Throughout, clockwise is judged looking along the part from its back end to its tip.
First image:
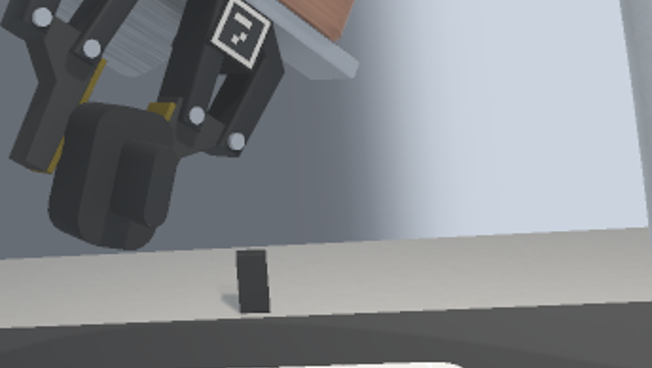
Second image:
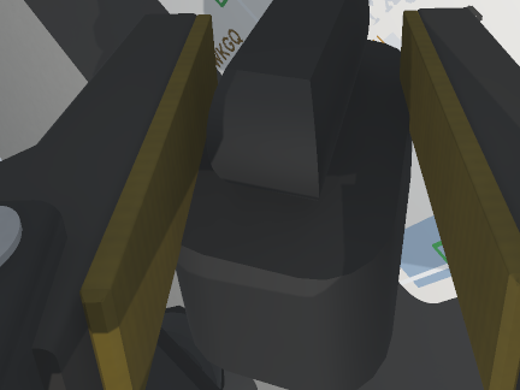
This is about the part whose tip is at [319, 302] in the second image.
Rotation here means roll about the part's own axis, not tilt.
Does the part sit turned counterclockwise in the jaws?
no

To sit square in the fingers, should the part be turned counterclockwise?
yes
